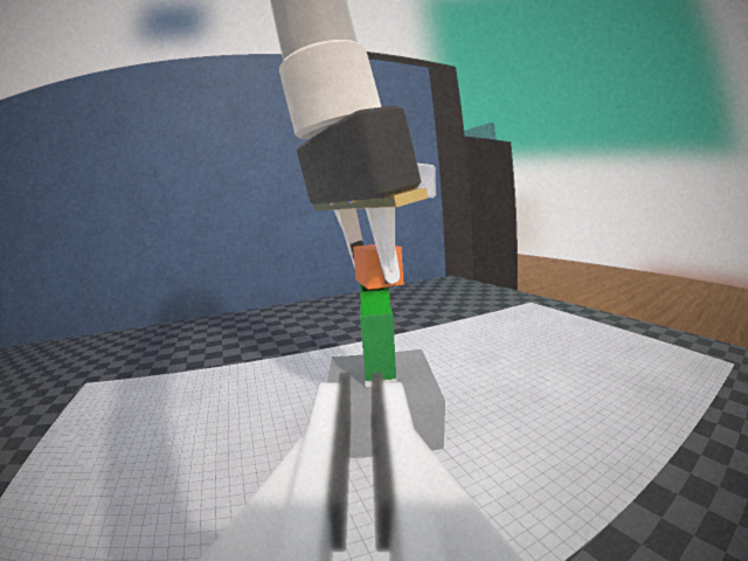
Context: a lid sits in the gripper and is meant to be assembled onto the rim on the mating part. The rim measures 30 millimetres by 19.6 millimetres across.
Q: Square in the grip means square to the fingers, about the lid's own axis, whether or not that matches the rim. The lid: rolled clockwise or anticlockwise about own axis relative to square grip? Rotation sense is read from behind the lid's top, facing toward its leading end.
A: clockwise
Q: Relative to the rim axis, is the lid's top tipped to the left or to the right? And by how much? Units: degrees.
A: 0°
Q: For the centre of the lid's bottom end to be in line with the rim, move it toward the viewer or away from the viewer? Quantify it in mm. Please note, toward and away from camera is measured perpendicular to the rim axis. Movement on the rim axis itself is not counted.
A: Can't tell exactly from this view: probably between 4 mm toward and 13 mm away. A closer look or another angle would help.
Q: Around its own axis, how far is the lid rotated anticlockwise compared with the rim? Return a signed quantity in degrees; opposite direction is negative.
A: +13
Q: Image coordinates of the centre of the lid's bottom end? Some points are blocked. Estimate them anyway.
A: (378, 282)
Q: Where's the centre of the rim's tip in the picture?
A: (373, 286)
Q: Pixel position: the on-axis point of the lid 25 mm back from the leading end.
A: (376, 248)
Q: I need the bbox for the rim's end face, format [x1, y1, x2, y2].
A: [360, 281, 388, 292]
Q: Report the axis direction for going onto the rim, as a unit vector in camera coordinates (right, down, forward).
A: [0.08, 0.98, 0.19]
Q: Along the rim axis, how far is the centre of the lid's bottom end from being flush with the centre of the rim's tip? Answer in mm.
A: 3 mm
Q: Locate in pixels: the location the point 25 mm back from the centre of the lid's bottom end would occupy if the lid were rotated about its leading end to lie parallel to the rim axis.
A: (376, 248)
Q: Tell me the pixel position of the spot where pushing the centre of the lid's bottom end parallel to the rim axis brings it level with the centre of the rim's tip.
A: (378, 286)
